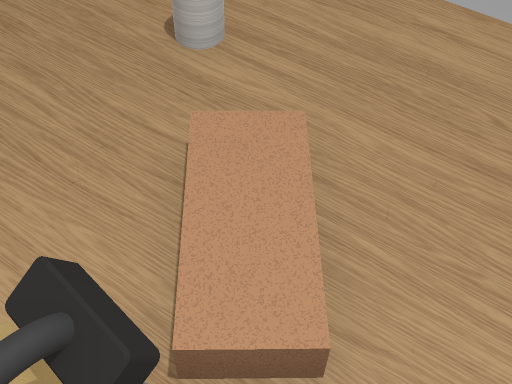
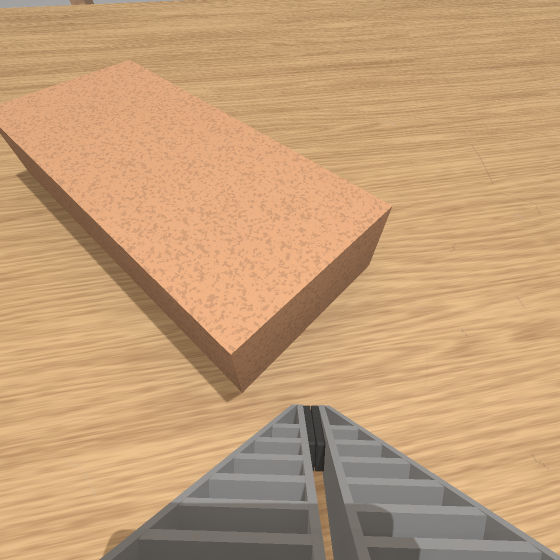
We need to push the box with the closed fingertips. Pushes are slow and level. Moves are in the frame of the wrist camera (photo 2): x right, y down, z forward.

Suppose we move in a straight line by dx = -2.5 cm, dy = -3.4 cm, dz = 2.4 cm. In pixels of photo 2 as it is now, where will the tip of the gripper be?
(239, 301)

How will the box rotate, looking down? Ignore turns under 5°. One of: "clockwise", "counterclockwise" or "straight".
straight

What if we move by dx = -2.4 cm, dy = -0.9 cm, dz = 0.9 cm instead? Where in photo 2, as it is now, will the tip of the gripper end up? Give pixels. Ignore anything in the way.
(235, 378)

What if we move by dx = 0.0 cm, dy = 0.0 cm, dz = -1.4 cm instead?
(314, 440)

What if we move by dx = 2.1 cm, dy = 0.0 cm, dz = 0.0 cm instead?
(377, 417)

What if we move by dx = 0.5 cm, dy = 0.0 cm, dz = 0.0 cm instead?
(326, 417)

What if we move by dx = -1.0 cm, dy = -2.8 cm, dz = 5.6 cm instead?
(277, 310)
